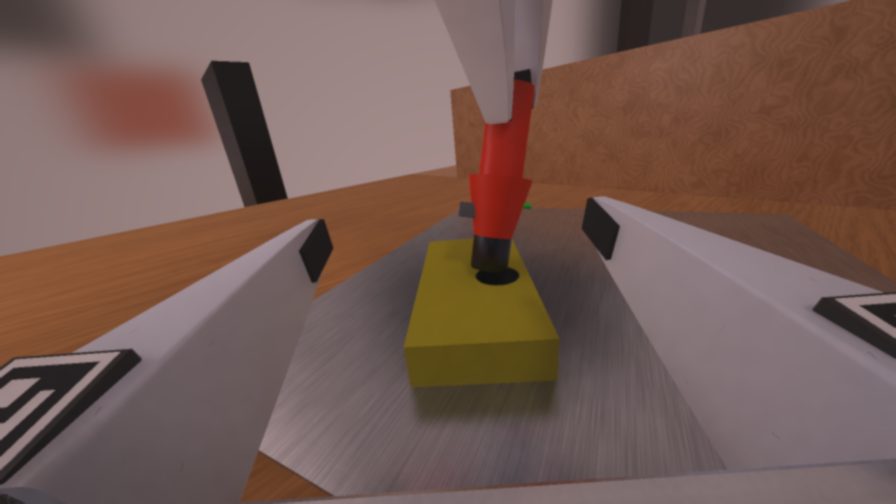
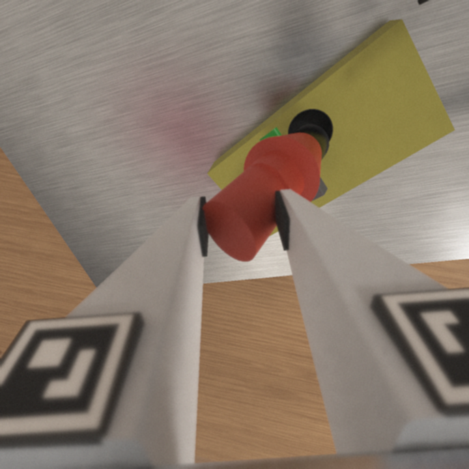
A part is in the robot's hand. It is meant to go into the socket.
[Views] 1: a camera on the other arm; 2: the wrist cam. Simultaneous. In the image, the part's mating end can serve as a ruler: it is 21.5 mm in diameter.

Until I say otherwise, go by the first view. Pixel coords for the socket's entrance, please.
[497, 275]
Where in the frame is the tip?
[488, 268]
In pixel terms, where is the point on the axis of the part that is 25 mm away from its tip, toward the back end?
[494, 224]
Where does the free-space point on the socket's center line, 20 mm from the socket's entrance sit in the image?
[496, 242]
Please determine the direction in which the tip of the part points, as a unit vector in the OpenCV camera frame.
[-0.11, 0.98, 0.15]
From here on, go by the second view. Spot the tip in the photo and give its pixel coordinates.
[310, 143]
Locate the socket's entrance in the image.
[310, 132]
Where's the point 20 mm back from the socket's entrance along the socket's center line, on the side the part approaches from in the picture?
[311, 143]
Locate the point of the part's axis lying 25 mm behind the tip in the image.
[296, 157]
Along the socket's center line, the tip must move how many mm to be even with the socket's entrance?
3.2 mm
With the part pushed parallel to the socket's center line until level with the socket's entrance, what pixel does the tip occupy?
[309, 141]
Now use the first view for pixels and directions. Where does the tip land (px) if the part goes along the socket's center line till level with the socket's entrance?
[488, 273]
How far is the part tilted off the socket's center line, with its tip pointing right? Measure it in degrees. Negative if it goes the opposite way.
-10
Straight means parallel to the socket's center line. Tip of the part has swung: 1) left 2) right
1
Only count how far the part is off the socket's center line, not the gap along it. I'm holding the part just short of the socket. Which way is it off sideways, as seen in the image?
Left.
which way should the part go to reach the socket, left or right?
right
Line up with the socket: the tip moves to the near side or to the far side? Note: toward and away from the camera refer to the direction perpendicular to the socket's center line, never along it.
near side
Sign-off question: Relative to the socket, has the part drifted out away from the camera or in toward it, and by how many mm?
Out away from the camera, 2.6 mm
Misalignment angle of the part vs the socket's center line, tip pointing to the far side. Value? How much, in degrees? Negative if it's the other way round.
-15
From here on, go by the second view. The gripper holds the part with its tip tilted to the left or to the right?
The tip is tilted to the right.
